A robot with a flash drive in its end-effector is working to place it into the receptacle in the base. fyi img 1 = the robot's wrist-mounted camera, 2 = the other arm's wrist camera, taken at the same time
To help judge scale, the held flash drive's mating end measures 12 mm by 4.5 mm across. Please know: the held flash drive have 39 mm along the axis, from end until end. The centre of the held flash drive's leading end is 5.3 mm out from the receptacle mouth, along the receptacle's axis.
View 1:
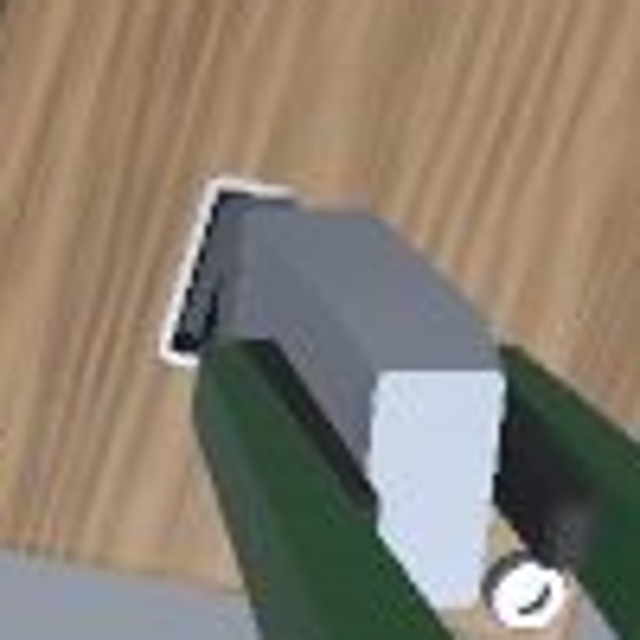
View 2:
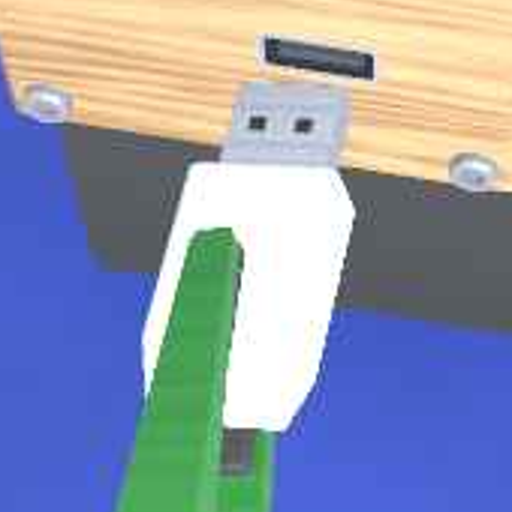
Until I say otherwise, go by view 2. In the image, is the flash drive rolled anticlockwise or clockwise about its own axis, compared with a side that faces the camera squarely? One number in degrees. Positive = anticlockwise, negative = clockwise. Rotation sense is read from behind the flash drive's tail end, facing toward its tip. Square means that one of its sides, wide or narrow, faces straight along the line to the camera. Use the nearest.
23

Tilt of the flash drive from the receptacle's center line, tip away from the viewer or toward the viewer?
Toward

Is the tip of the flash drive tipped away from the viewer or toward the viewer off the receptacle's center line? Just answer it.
Toward

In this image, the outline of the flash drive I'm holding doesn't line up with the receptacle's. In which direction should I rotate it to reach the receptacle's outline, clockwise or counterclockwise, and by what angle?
Clockwise, 12°.

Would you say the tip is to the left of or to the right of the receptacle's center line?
Left

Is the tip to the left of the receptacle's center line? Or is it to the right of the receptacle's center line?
Left

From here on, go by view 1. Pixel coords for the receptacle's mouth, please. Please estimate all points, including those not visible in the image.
[225, 276]

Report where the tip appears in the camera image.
[252, 280]

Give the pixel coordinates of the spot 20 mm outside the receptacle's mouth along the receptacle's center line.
[310, 369]

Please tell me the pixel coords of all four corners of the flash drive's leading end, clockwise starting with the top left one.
[226, 194], [293, 195], [277, 365], [211, 364]

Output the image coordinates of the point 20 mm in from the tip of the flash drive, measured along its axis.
[331, 374]

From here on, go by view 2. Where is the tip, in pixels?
[297, 94]

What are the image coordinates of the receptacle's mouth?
[318, 58]

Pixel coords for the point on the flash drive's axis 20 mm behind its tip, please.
[257, 248]

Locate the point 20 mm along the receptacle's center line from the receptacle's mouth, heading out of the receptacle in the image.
[280, 205]

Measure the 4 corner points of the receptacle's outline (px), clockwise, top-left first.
[262, 36], [372, 53], [373, 80], [265, 63]

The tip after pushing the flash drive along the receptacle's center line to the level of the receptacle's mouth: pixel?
[306, 56]

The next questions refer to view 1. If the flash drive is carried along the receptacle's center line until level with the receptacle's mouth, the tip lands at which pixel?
[231, 258]

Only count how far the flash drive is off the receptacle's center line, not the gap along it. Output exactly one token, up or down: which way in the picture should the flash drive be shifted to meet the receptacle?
down
